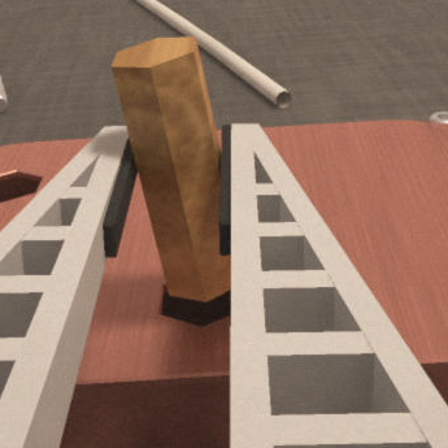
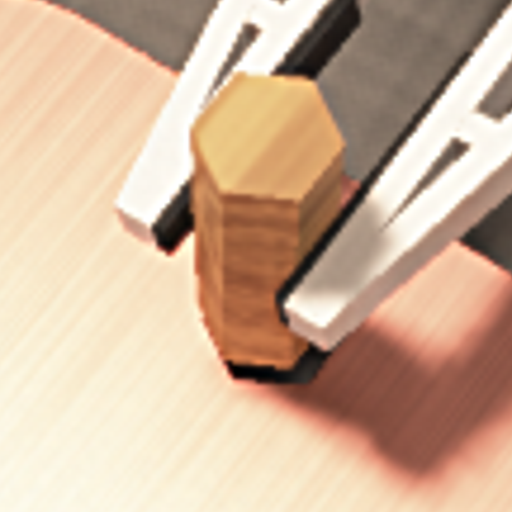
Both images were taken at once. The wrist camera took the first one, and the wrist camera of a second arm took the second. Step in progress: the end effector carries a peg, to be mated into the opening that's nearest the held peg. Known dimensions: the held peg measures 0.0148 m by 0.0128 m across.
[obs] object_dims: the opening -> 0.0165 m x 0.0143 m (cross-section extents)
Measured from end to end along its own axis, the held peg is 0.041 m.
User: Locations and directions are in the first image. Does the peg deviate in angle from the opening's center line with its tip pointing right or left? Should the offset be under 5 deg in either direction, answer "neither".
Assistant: Right
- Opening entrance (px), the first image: (203, 296)
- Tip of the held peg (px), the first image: (207, 276)
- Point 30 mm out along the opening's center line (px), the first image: (189, 134)
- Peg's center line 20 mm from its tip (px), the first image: (182, 171)
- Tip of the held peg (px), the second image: (263, 311)
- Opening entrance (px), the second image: (277, 324)
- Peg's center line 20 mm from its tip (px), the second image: (265, 232)
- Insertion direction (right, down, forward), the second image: [0.01, 0.34, 0.94]
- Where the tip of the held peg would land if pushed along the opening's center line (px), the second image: (266, 324)
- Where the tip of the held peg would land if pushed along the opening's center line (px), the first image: (208, 293)
